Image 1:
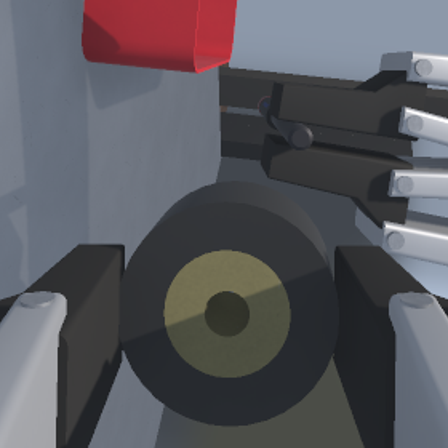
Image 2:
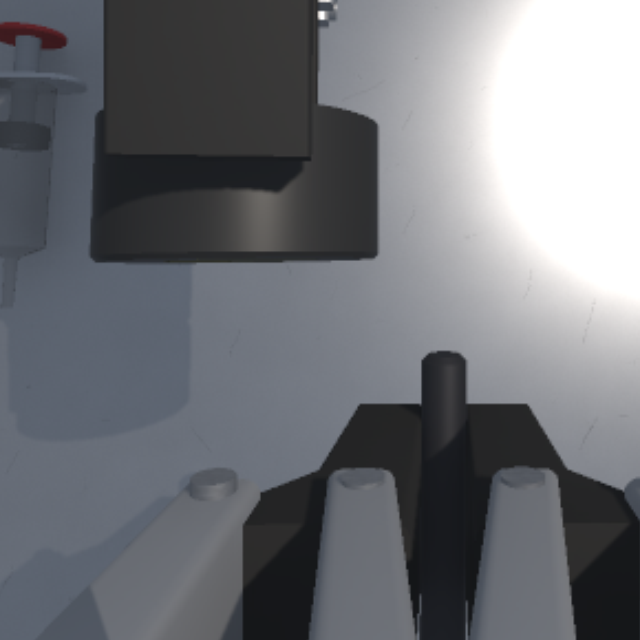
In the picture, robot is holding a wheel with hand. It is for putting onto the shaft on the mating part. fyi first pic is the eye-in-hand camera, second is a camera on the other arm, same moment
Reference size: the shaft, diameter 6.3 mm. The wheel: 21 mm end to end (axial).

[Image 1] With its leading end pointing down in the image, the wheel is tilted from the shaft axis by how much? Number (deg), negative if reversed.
0
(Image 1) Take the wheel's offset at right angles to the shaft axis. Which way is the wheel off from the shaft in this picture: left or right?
left
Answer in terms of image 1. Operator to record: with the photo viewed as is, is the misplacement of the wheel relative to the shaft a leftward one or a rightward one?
Leftward
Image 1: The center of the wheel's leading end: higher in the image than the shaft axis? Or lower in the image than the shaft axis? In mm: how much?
29 mm lower
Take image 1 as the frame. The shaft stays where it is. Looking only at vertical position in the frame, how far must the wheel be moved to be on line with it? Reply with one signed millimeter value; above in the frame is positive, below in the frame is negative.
+29 mm
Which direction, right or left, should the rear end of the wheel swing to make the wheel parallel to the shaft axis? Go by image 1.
Right
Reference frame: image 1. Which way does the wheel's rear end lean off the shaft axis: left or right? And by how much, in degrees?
5 degrees left
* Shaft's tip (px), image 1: (300, 138)
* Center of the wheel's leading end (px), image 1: (236, 273)
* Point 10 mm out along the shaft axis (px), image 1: (306, 143)
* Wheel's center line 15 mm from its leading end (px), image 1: (230, 300)
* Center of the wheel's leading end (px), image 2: (241, 260)
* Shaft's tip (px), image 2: (444, 354)
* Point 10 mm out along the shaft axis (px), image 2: (444, 282)
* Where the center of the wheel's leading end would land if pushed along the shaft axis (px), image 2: (239, 340)
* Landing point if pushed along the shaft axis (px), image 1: (236, 256)
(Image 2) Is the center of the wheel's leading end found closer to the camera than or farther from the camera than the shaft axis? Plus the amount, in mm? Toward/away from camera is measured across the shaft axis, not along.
15 mm farther
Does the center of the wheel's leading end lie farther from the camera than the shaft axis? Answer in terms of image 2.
Yes
